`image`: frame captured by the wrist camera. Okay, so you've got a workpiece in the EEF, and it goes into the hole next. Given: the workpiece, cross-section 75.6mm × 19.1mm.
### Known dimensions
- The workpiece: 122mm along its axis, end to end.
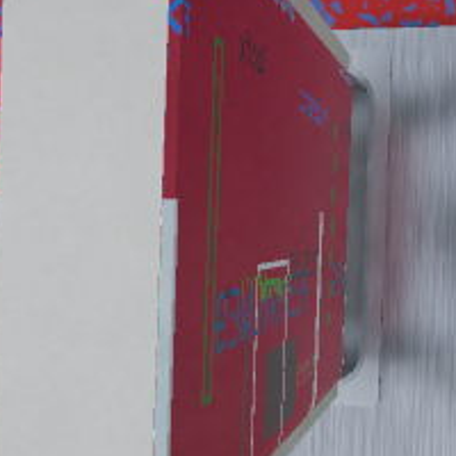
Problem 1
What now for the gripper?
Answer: It's lined up and straight, so guide it straight in.
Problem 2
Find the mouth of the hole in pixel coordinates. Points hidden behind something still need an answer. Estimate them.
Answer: (321, 226)
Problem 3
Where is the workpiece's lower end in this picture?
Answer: (304, 226)
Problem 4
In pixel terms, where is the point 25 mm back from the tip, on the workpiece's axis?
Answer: (281, 226)
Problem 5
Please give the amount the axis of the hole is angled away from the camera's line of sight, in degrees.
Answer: 9 degrees
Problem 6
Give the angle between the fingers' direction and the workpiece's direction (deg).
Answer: 67 degrees
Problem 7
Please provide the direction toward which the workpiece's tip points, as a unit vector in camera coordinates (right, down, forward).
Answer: [0.30, 0.00, 0.95]
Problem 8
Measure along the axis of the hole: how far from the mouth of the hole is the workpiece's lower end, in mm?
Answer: Hard to tell when looking along the axis: roughly 11 to 35 mm. A look from the side would settle it.
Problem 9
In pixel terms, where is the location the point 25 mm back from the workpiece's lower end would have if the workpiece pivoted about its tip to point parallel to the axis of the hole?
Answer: (281, 225)
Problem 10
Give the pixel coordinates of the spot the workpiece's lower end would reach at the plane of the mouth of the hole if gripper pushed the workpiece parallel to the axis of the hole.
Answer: (322, 227)
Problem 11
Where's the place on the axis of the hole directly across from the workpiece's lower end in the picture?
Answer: (304, 225)
